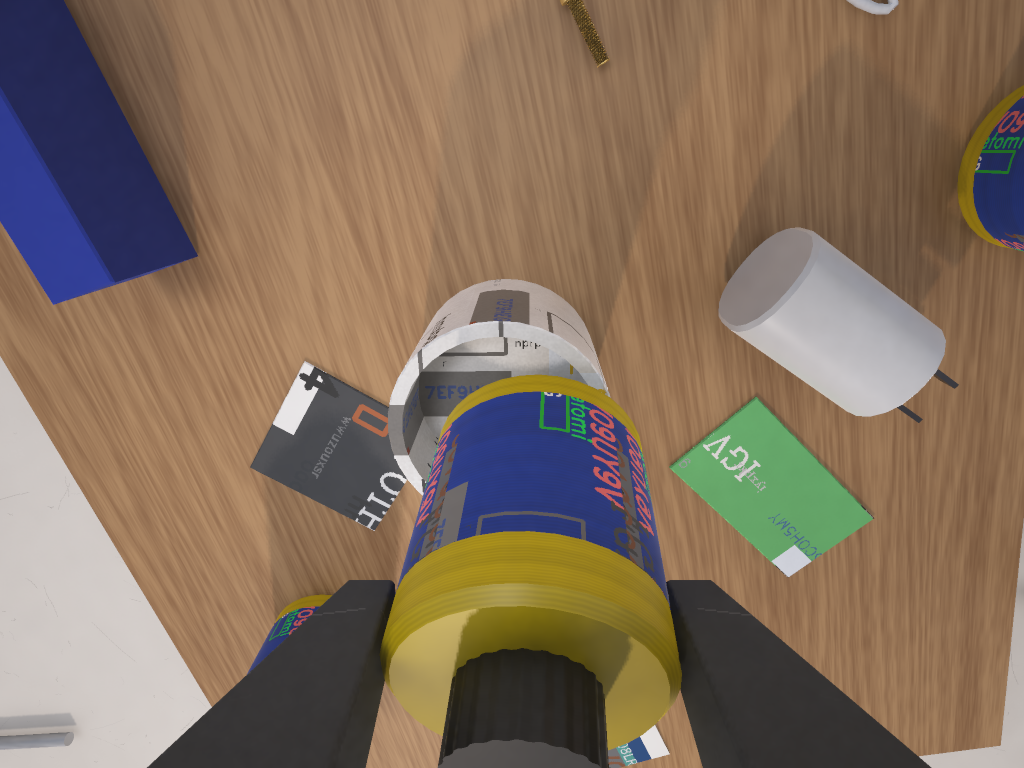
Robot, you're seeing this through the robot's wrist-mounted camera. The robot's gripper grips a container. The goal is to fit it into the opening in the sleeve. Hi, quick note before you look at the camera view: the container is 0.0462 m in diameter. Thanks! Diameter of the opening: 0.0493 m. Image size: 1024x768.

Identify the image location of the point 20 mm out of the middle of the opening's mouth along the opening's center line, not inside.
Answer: (496, 473)

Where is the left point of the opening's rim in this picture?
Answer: (402, 428)

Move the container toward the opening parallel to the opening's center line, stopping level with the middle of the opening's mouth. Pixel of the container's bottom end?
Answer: (538, 432)

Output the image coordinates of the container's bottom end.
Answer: (539, 454)

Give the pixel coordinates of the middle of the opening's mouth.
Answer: (500, 431)

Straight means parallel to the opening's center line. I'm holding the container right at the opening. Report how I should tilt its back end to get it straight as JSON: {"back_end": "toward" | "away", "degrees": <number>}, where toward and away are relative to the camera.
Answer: {"back_end": "toward", "degrees": 12}

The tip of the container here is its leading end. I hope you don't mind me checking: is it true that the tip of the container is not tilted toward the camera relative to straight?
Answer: No

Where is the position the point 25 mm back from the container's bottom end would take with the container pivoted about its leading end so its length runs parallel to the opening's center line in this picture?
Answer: (541, 518)

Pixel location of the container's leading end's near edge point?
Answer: (542, 377)
